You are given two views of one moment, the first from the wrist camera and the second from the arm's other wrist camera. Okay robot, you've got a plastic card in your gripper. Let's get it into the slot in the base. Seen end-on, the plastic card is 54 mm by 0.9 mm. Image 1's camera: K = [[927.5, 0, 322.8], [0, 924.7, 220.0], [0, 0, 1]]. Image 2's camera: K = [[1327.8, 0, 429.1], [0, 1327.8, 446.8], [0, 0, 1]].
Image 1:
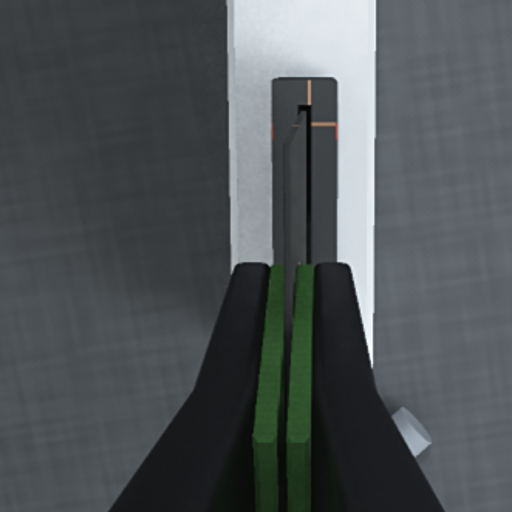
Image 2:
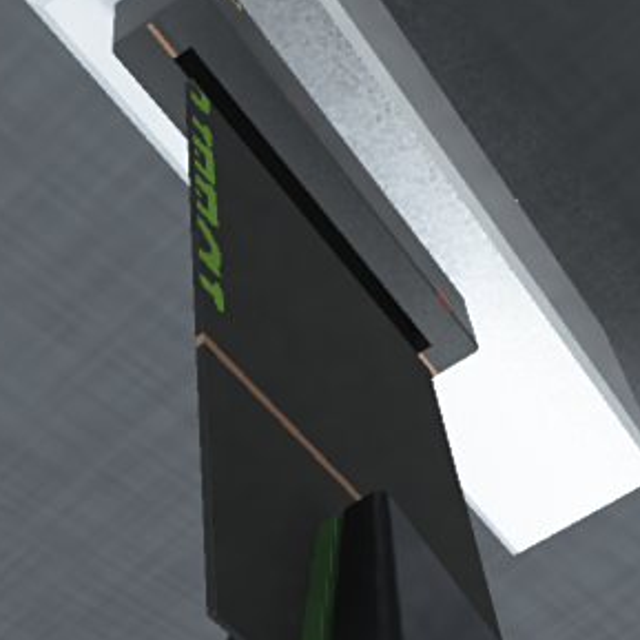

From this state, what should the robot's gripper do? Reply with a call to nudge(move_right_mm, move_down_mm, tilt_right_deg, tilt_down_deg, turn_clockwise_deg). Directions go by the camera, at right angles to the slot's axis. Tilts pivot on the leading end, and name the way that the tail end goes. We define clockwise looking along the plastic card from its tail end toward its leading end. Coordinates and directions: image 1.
nudge(0.0, 0.0, 0, 0, 0)
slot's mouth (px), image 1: (304, 238)
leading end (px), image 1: (304, 244)
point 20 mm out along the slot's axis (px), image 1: (302, 257)
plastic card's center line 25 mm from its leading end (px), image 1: (301, 270)
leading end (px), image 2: (319, 239)
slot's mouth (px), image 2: (314, 216)
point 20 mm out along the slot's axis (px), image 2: (329, 298)
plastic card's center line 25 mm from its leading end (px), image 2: (339, 350)
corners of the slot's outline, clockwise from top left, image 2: (172, 59), (191, 46), (432, 345), (416, 355)
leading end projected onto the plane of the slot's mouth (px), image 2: (314, 215)
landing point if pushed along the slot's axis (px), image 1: (304, 239)
